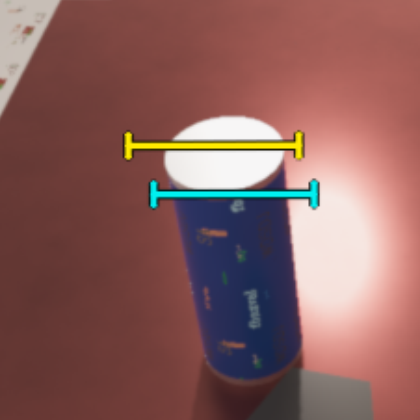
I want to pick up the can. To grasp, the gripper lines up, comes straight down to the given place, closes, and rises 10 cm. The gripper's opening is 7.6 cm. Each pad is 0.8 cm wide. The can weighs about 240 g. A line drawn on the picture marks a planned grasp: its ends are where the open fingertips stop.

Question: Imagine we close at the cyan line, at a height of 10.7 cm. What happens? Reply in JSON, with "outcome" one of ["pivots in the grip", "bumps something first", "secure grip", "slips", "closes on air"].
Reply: {"outcome": "secure grip"}
